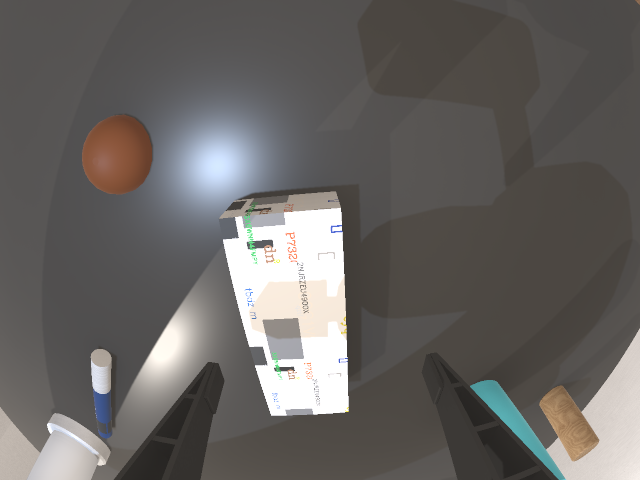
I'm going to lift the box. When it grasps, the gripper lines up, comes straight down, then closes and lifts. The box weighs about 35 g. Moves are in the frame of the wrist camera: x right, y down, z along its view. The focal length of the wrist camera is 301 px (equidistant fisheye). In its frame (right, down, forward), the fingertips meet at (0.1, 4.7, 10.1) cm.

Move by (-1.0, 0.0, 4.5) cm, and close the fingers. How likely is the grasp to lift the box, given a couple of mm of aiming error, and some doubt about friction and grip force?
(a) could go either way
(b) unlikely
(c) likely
c

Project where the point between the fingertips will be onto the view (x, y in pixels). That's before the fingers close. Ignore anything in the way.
(302, 333)
